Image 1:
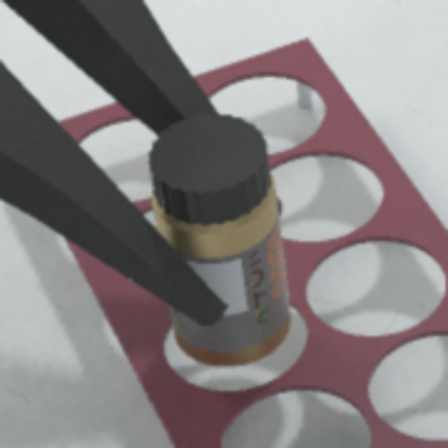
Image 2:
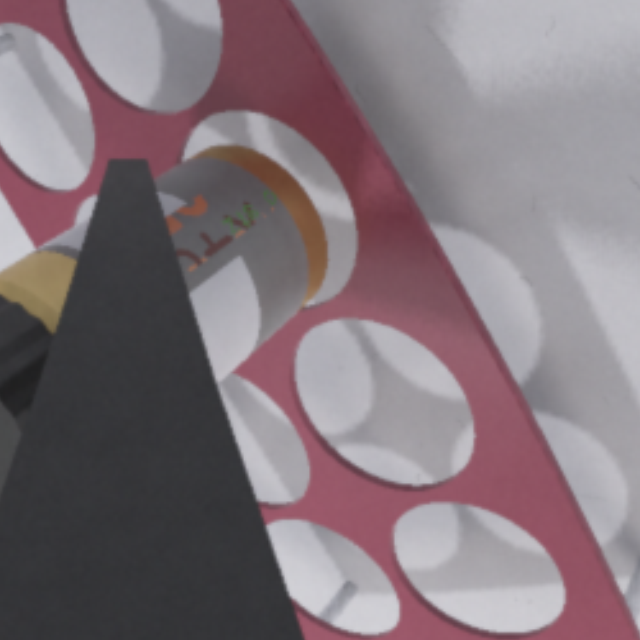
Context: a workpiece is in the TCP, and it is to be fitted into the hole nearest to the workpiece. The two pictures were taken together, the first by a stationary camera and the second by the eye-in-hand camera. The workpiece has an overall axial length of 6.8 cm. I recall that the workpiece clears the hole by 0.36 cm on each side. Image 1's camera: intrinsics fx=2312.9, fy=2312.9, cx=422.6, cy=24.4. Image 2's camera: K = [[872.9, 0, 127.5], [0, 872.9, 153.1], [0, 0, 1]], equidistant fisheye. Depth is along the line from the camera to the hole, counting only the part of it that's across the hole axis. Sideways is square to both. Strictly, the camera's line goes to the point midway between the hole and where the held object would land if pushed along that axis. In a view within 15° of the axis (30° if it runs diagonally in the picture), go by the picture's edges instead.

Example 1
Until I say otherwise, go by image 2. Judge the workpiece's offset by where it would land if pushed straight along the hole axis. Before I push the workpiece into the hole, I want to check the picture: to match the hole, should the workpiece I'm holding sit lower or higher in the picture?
higher
